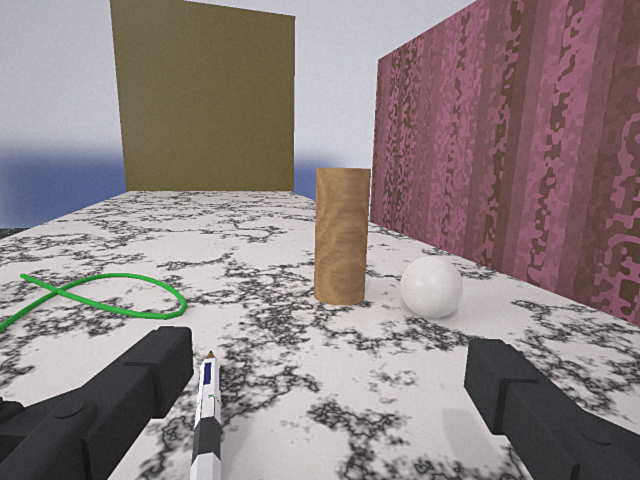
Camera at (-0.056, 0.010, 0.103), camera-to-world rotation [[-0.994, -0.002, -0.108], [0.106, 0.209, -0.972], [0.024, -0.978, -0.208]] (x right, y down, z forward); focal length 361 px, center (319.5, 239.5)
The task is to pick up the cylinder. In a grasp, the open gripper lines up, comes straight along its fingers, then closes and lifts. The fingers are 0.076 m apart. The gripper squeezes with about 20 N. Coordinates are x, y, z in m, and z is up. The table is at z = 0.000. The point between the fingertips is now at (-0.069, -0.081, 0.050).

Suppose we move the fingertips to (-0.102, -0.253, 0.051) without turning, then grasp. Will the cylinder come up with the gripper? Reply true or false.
true

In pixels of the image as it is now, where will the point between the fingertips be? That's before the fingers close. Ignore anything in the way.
(343, 234)
